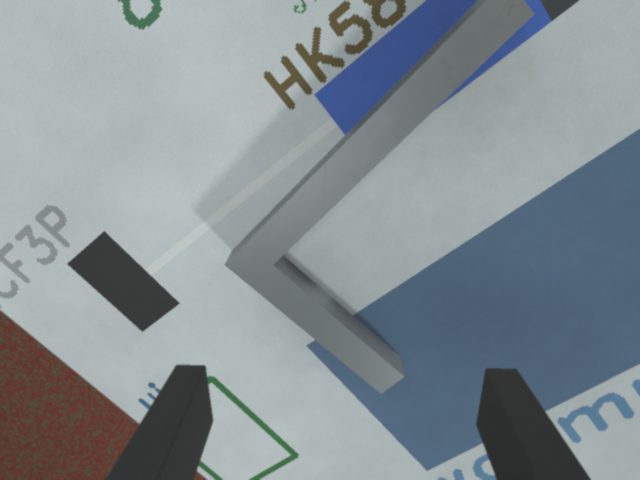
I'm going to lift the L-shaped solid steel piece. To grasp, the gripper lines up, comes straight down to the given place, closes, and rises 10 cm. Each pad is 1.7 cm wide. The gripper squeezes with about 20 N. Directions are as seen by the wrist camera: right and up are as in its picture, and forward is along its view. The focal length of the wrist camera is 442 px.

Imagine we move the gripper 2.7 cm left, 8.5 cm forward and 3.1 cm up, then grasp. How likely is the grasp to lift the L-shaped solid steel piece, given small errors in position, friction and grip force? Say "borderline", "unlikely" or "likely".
likely
